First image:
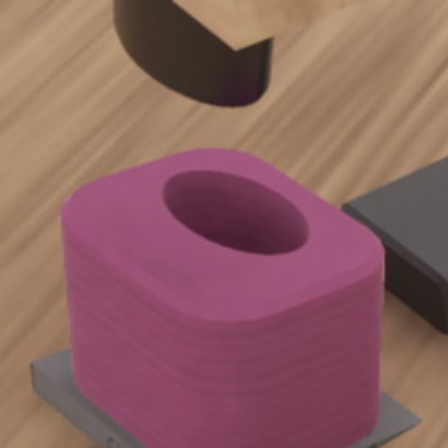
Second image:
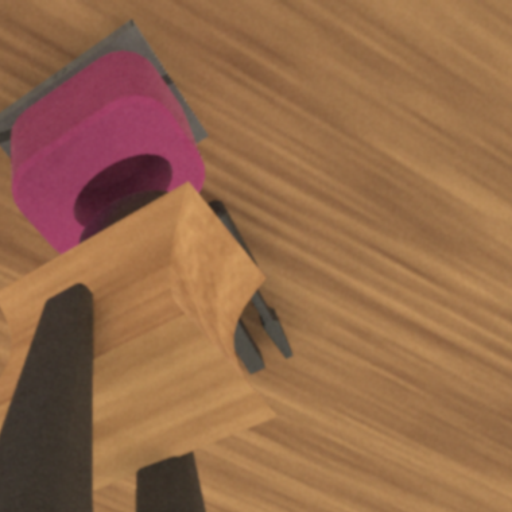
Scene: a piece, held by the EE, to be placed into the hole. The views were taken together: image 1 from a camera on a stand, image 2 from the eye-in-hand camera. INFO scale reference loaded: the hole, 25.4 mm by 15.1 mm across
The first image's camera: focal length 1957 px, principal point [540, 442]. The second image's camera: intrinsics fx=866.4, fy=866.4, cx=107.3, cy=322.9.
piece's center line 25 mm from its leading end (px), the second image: [123, 307]
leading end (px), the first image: [190, 55]
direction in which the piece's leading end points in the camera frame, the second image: [0.08, -0.67, 0.73]
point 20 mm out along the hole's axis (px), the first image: [232, 71]
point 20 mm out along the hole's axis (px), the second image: [132, 240]
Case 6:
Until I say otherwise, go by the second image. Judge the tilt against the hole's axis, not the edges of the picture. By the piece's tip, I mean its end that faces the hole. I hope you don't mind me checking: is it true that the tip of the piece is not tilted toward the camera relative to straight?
No
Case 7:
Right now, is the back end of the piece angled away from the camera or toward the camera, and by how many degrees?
Away from the camera, 2 degrees
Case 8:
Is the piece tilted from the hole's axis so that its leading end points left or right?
right
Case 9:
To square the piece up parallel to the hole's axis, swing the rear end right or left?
right
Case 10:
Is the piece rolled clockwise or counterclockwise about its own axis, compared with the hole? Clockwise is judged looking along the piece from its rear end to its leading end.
counterclockwise
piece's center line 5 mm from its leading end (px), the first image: [192, 21]
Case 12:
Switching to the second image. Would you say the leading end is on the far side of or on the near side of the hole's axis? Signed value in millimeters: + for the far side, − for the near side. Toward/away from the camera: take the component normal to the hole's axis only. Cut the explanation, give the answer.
-5.1
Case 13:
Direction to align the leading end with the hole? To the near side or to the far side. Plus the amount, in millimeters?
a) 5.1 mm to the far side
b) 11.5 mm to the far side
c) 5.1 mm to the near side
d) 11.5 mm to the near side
a
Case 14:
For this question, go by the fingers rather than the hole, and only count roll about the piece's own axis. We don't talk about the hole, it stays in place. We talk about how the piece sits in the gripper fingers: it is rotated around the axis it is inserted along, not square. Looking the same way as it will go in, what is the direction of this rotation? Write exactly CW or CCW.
CCW
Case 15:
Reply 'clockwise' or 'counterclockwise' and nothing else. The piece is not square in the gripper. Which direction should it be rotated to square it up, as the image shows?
clockwise
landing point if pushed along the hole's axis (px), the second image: [120, 172]
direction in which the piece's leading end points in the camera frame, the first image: [-0.17, 0.69, 0.70]
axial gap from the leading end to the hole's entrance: 22.4 mm
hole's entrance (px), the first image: [235, 211]
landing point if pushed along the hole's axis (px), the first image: [196, 213]
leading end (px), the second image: [131, 226]
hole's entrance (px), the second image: [122, 192]
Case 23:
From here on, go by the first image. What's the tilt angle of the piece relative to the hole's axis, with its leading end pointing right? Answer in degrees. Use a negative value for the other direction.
-4
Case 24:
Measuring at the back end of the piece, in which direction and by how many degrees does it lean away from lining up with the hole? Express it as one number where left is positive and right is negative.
-4°
